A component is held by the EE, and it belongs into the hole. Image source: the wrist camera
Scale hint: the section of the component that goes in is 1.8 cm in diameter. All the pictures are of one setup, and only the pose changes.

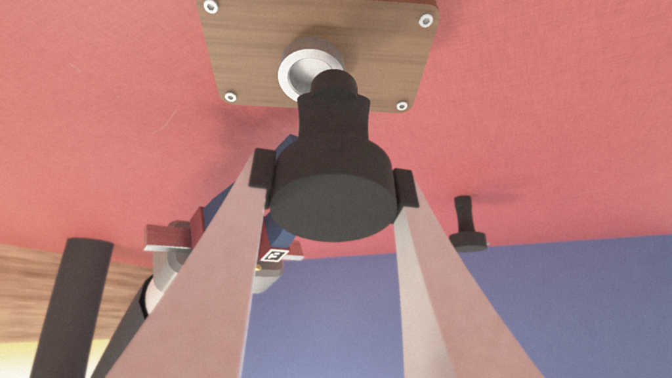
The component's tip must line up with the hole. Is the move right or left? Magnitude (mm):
9 mm left
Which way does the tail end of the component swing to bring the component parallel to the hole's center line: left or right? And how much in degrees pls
0°
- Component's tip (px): (333, 88)
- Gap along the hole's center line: 11 mm

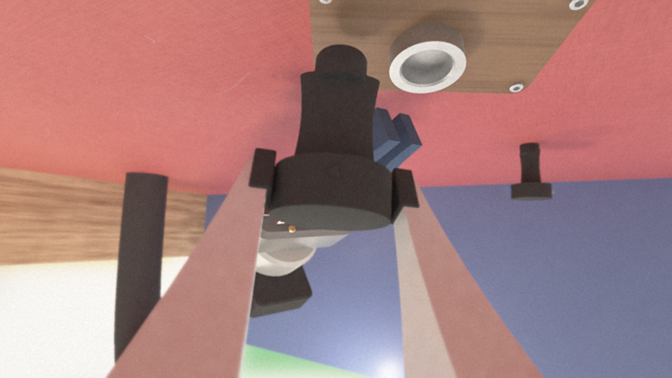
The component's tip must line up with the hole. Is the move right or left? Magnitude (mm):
30 mm right
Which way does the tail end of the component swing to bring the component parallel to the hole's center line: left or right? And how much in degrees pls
3° right
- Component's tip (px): (341, 60)
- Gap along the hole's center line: 3 mm

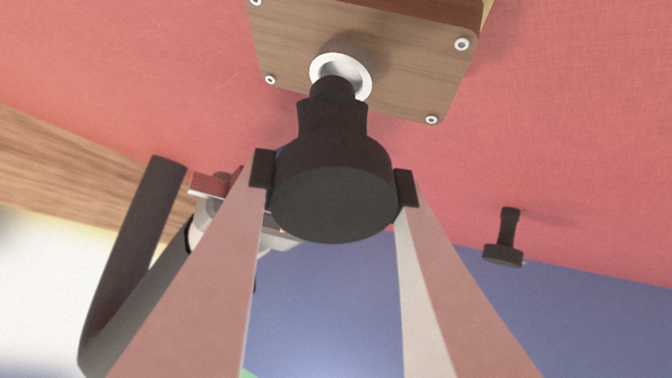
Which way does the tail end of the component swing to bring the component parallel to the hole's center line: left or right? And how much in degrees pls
14° left
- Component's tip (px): (332, 94)
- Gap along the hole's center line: 13 mm

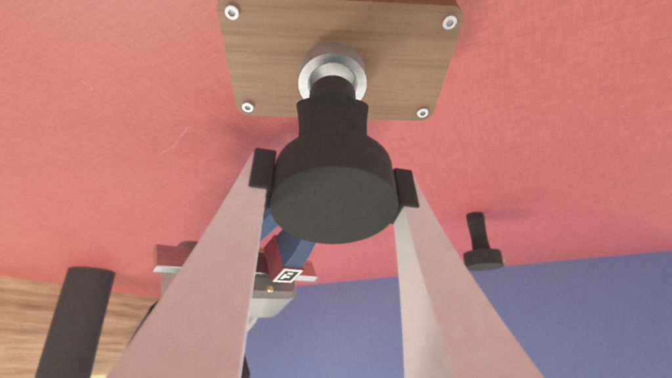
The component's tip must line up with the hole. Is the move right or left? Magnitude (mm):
0 mm
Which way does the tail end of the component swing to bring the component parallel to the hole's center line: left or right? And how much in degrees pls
0°
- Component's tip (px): (332, 94)
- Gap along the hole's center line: 6 mm

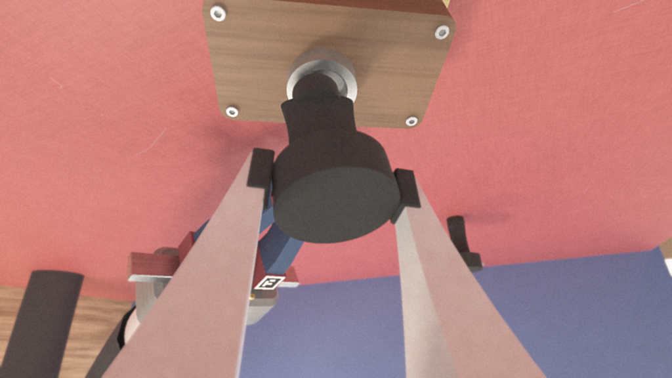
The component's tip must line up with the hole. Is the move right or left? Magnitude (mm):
3 mm right
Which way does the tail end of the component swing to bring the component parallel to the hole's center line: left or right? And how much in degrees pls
6° left
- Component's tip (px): (315, 92)
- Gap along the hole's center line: 1 mm

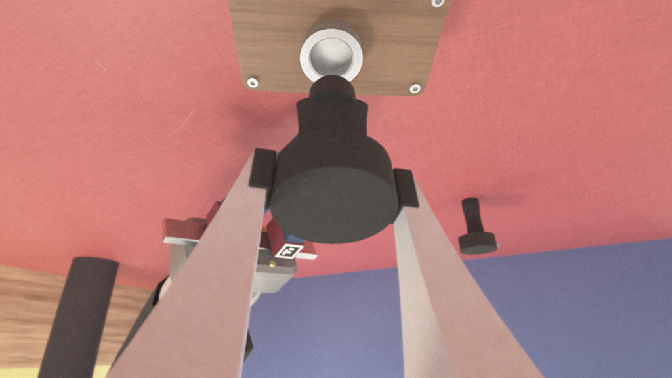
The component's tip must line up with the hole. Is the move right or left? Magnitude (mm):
0 mm
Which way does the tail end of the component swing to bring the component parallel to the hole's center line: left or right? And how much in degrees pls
0°
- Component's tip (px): (332, 94)
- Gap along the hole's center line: 25 mm

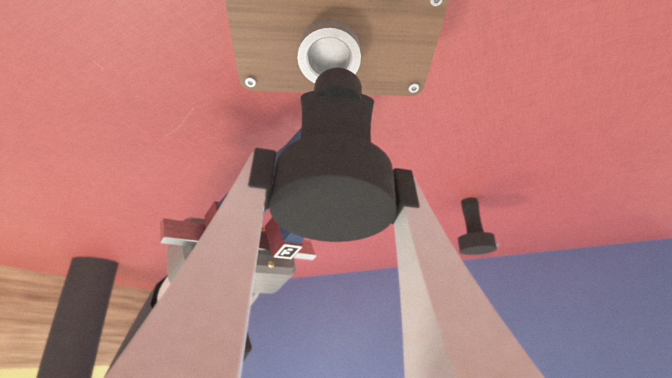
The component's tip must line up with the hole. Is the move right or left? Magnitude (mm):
3 mm left
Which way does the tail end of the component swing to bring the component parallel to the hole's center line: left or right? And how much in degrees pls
3° right
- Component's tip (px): (338, 86)
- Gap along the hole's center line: 25 mm

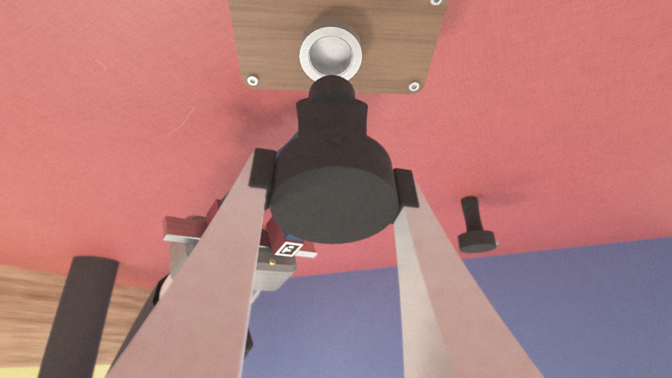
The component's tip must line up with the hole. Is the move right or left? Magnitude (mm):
0 mm
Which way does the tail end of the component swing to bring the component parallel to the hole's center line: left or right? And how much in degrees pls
0°
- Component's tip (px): (331, 94)
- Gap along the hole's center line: 27 mm
